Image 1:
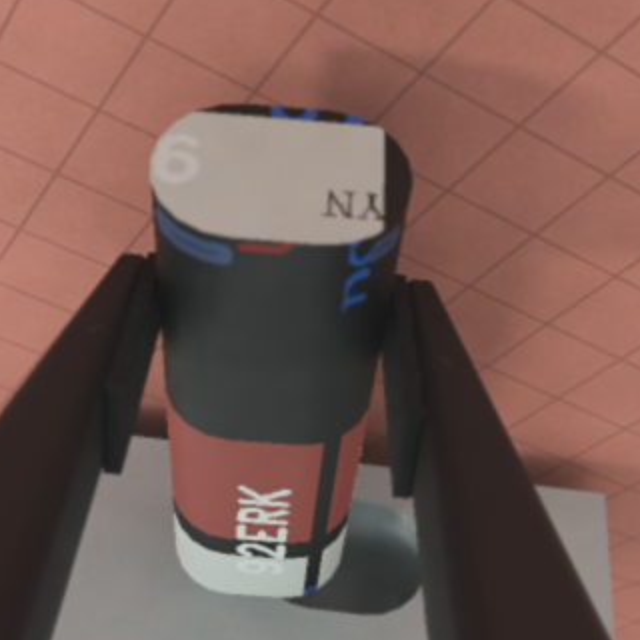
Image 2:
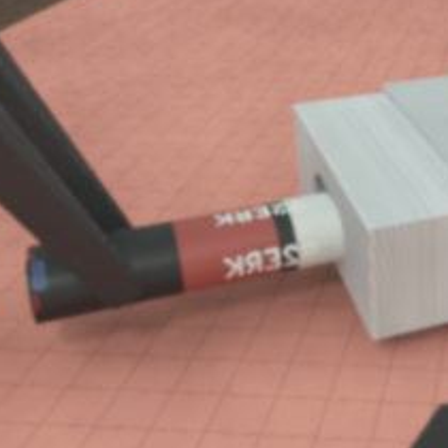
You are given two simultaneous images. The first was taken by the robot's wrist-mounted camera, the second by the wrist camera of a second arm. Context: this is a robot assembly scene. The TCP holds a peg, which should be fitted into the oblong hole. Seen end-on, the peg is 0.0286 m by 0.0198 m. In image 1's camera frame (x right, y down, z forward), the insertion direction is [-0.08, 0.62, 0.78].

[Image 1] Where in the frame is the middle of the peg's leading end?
[259, 539]
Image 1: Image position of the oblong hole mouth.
[341, 552]
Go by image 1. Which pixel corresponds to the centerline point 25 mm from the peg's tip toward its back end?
[263, 470]
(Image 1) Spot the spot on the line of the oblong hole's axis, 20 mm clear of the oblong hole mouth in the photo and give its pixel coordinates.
[353, 499]
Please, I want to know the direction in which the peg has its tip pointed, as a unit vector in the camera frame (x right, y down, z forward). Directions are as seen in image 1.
[-0.07, 0.62, 0.78]
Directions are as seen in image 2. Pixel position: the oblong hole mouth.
[324, 206]
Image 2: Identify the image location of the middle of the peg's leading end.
[333, 225]
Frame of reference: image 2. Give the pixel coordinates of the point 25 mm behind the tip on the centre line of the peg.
[260, 240]
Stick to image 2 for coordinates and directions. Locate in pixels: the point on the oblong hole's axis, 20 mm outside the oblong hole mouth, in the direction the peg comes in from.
[268, 216]
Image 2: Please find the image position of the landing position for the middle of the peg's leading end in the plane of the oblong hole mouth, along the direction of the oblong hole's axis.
[334, 225]
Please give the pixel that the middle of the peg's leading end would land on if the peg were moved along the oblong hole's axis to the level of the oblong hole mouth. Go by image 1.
[259, 540]
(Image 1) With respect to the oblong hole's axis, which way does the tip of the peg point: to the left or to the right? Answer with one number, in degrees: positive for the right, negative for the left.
1
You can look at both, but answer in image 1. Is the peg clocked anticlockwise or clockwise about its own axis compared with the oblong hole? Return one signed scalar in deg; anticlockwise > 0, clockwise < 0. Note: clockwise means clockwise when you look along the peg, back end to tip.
3
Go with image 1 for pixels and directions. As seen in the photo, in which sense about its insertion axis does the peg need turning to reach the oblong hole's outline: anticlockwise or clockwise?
clockwise
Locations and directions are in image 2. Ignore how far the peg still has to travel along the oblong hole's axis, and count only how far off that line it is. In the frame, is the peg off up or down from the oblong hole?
down
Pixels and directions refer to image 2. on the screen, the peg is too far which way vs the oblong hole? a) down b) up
a
